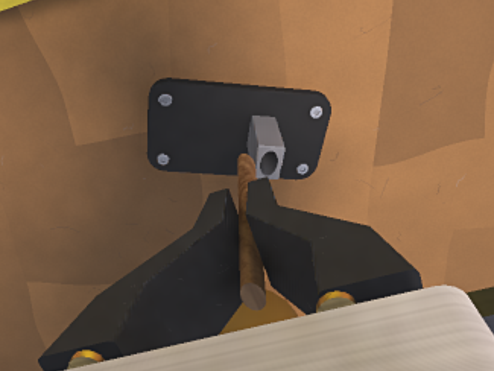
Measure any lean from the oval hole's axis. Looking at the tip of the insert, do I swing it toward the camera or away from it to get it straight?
Toward
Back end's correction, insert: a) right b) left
a
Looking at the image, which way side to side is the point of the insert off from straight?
Right
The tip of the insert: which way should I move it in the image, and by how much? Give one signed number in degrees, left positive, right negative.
4°
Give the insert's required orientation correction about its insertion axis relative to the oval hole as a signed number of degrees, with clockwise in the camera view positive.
26°
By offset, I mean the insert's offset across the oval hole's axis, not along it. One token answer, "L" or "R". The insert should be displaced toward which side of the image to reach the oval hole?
R
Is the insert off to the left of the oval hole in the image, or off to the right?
It's off to the left.
